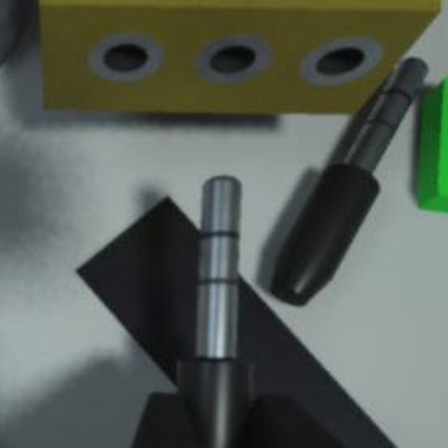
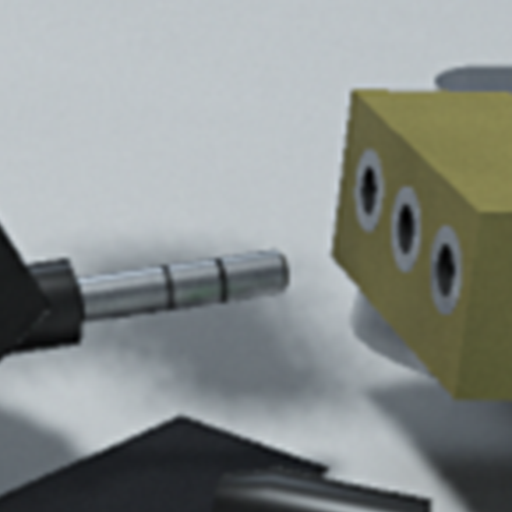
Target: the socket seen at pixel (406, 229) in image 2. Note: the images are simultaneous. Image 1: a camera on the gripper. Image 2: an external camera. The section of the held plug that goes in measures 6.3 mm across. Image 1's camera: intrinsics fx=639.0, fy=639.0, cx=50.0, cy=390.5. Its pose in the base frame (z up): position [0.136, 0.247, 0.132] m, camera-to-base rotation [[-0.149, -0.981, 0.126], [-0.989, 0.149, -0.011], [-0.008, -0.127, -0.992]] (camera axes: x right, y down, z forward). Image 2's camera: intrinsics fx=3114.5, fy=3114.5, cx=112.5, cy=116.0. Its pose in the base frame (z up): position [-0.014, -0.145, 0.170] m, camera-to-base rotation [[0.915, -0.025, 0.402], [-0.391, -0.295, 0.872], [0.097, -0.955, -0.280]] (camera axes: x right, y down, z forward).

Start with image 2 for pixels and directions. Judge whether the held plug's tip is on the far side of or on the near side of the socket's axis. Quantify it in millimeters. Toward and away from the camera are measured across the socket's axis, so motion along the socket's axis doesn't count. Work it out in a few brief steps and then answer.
Image 2: tip at [285, 270], socket at [406, 229]
Image 1: tip at [222, 179], socket at [232, 60]
Let g be the gap along the axis, d the offset away from image 2's camera, and s the offset downward in image 2
s ≈ 6.0 mm
In image 2 it looks 16.4 mm out along the axis: 0.94 g + 0.34 d = 16.4
In image 1 it looks -1.9 mm across the axis (right is positive): -1.0 d + 0.06 s = -1.9
Solving: g = 16.6 mm, d = 2.3 mm
So: far side, 2.3 mm
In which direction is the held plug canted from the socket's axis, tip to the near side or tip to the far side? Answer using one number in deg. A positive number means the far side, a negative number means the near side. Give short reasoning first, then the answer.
If it were straight, the held plug would be seen about 73° from end-on
It's seen about 76° from end-on
Its back end leans 76 - 73 = 3° to the far side, so its tip points to the near side
So: -3
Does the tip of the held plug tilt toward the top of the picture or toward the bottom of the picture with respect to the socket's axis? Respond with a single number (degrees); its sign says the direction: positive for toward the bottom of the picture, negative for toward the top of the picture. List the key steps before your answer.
Tip at [285, 270]
30 mm back along its center line: [72, 301]
If it were straight, that would be at [73, 267]
The difference has a component of 33.9 px toward the bottom of the picture
At about 7.39 px/mm, that's 33.9 / 7.39 = 4.6 mm
Its back end leans asin(4.6 / 30) = 9° that way, so its tip points toward the top of the picture
So: -9
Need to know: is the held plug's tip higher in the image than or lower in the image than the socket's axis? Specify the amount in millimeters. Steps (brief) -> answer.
Tip at [285, 270], socket at [406, 229]
Gap along the axis ≈ 16.7 mm
Pushed straight in, it lands at [400, 272]
Its miss has a component of 43.5 px toward the bottom of the picture
Scale that way ≈ 7.22 px/mm
Offset = 43.5 / 7.22 = 6.0 mm
So: lower, 6.0 mm
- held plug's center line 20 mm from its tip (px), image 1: [217, 302]
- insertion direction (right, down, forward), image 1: [0.02, -0.99, 0.13]
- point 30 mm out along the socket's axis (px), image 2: [197, 225]
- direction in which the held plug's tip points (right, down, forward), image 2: [0.97, -0.13, 0.19]
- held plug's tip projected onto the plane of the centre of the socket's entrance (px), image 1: [221, 84]
